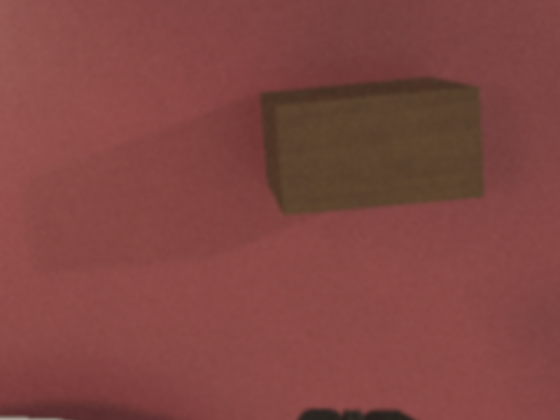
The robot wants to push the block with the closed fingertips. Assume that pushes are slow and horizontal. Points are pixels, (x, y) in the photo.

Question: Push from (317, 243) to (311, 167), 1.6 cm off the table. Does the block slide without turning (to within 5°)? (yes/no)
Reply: no
